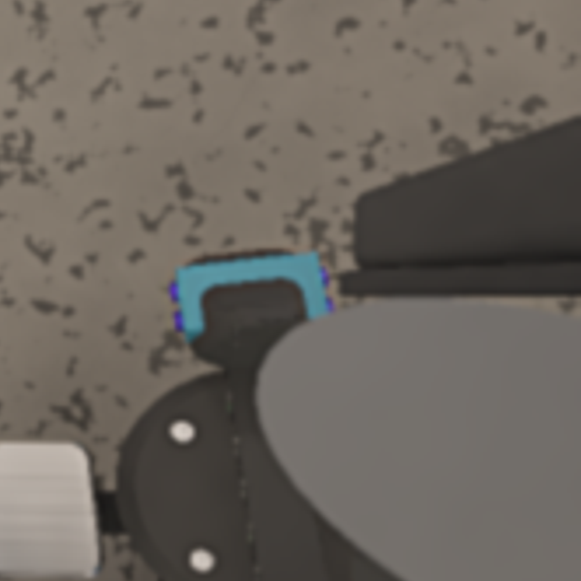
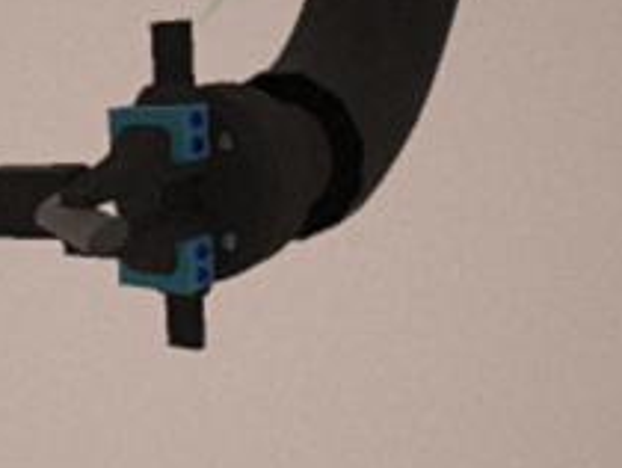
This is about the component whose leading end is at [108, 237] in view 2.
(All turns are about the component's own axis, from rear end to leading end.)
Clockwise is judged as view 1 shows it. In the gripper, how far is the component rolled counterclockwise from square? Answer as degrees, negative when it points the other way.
-30
